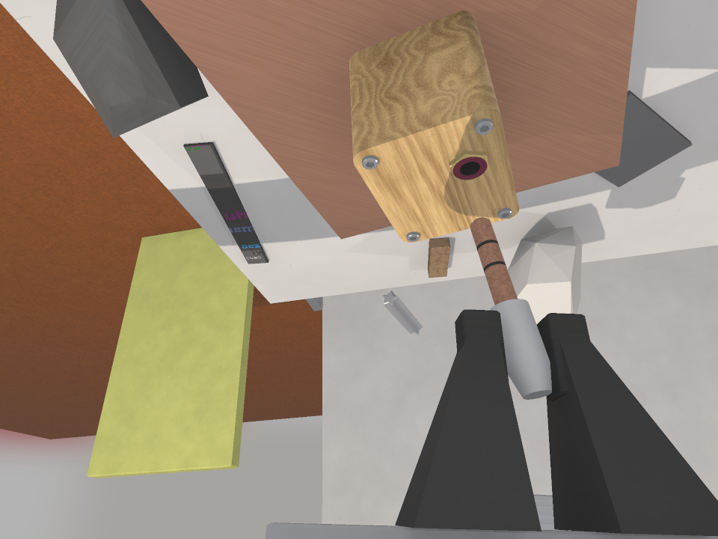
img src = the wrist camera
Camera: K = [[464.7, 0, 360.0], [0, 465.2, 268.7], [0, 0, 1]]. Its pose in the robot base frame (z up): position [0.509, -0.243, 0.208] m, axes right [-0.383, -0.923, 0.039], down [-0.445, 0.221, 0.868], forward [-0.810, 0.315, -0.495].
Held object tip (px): [479, 222]
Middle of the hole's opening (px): [469, 168]
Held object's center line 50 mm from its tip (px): [532, 379]
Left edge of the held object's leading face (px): [472, 224]
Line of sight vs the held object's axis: 56°
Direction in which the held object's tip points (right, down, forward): [-0.13, -0.84, 0.53]
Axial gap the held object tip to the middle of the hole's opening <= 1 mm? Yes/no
No
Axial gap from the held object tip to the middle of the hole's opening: 23.4 mm
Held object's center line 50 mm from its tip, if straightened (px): [511, 383]
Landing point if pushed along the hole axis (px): [467, 164]
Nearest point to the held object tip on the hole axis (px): [481, 225]
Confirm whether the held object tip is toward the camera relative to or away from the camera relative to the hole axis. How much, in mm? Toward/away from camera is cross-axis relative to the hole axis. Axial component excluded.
Toward, 2.3 mm
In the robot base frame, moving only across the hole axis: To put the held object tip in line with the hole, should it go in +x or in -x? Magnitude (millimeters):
-x, 2.4 mm
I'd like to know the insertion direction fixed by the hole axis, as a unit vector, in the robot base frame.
[0.00, 0.00, -1.00]
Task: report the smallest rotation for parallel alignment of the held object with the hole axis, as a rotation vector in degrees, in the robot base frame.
[-6, 0, 0]
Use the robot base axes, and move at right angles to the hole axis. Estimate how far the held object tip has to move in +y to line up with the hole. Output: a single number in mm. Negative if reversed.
-0.3
